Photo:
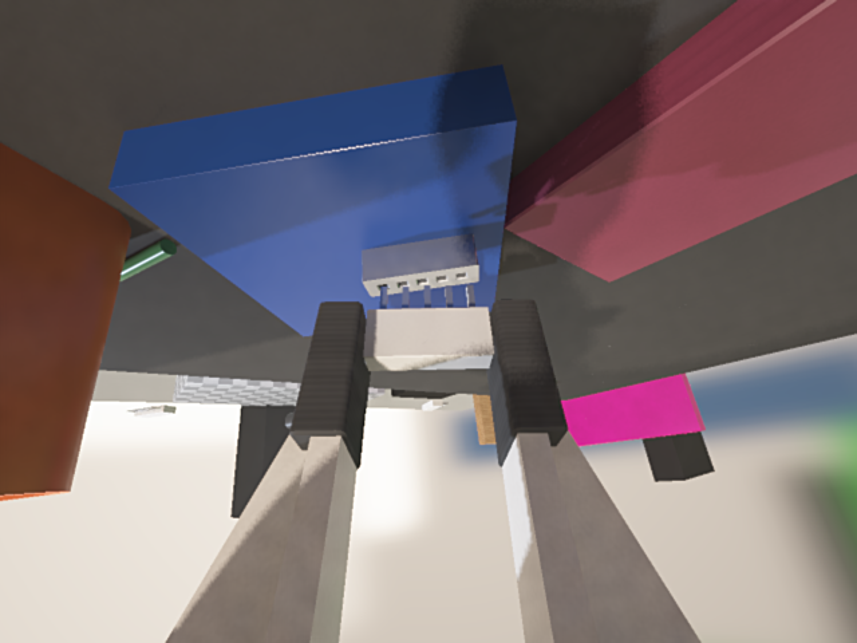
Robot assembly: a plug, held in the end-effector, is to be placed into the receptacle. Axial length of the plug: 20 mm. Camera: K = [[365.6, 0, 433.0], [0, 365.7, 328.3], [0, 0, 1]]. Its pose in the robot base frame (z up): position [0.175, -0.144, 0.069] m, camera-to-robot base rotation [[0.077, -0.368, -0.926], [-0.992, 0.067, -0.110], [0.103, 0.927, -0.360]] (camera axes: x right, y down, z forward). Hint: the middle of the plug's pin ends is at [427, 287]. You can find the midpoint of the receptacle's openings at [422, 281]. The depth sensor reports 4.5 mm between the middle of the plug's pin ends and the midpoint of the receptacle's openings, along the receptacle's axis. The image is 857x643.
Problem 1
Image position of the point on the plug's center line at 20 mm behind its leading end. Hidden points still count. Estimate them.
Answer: [429, 361]
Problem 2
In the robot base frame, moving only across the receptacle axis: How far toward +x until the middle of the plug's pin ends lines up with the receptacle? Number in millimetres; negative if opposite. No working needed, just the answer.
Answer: -5
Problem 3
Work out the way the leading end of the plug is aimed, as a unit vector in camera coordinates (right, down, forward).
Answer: [-0.03, -0.84, 0.55]
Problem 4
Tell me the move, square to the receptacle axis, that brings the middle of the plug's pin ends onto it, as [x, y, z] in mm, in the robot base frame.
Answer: [-5.2, 0.5, 0.0]
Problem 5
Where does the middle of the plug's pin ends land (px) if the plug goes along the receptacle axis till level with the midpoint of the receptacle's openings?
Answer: [425, 271]
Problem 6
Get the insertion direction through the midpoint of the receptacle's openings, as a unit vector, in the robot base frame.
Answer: [0.00, 0.00, -1.00]
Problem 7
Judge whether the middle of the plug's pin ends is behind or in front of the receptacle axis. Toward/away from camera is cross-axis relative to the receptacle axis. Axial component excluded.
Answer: in front
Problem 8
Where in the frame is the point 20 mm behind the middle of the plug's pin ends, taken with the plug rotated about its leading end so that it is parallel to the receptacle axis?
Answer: [435, 368]
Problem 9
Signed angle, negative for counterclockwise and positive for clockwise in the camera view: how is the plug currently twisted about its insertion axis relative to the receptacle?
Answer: 7°
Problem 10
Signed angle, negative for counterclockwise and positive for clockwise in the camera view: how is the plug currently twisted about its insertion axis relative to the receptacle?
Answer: 7°
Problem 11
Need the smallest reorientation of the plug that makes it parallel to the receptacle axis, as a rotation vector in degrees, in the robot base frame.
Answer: [5, -12, 0]
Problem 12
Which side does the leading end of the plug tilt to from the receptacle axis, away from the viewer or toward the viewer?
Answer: away
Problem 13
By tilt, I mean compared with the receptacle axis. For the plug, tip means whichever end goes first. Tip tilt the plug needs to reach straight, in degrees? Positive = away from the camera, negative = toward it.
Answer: -12°
